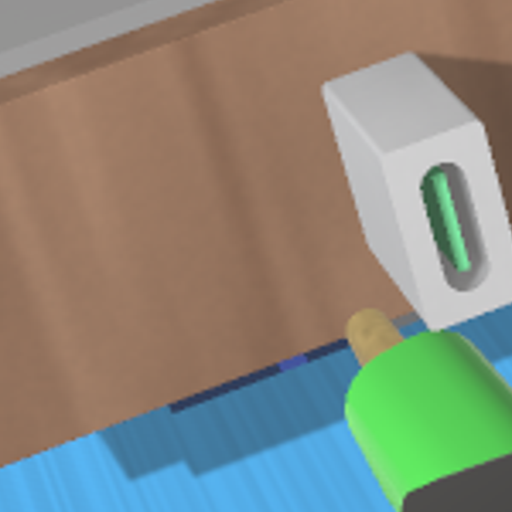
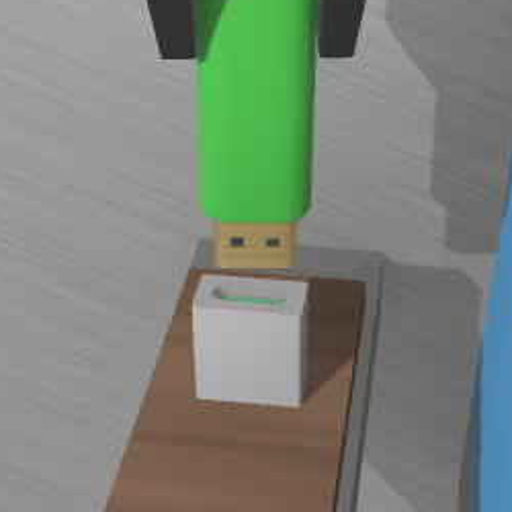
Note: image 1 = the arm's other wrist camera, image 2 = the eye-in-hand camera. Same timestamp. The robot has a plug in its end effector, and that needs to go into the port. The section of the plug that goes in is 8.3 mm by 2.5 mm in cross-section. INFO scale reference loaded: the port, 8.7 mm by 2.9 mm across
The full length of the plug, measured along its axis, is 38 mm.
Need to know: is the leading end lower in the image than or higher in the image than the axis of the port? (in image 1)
Lower

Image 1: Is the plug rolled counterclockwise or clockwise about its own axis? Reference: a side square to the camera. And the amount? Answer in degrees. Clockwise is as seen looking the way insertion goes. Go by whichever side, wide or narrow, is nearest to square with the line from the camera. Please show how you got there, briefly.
Across its leading end, its midline runs from (366,378) to (405,355)
Square to the camera, that would run from (368,380) to (403,353)
So it's rolled about 10° clockwise
Answer: Clockwise, 10°

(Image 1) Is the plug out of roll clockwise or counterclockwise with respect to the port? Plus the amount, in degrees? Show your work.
Across its leading end, its midline runs from (366,378) to (405,355)
Matched to the port, that would run from (365,375) to (406,358)
So it's rolled about 9° counterclockwise
Answer: Counterclockwise, 9°
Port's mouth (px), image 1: (455,227)
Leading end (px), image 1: (386,366)
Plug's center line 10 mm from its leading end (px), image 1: (448,446)
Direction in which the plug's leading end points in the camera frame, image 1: [-0.31, -0.40, 0.86]
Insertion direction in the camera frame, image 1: [-0.27, -0.41, 0.87]
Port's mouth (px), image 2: (250,294)
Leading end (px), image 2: (254,264)
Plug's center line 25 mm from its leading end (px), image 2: (256,34)
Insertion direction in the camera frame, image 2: [0.00, 0.85, 0.53]
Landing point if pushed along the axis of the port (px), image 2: (255,338)
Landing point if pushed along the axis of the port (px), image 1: (340,300)

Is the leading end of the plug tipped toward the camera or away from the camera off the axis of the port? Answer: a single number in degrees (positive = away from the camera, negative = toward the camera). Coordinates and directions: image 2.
-2

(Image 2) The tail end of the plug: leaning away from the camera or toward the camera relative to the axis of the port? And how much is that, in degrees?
Away, 2°
